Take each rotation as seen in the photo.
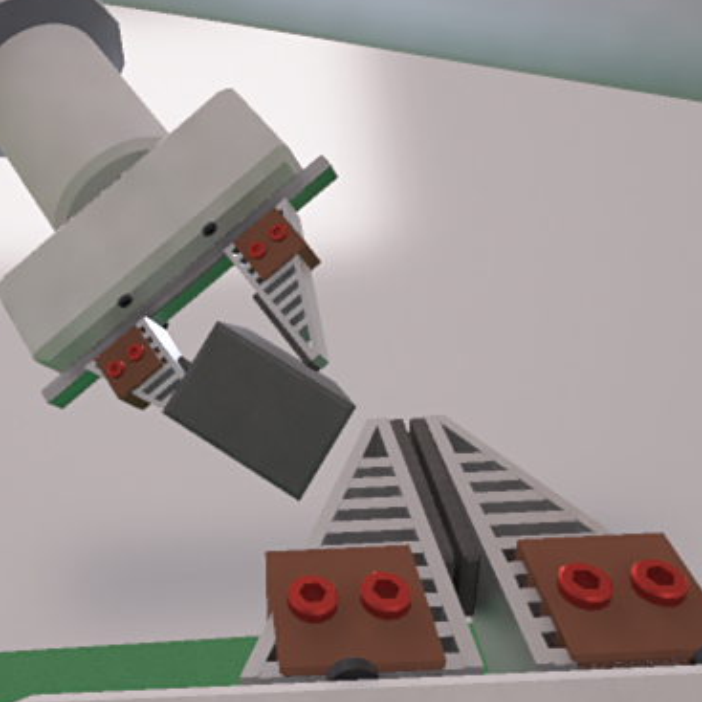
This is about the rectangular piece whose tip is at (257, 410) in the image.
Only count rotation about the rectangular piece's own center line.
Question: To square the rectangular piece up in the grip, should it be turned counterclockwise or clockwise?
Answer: Clockwise

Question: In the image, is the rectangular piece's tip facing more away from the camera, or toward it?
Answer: Toward

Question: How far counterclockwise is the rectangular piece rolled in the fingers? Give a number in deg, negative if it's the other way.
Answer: 19.1
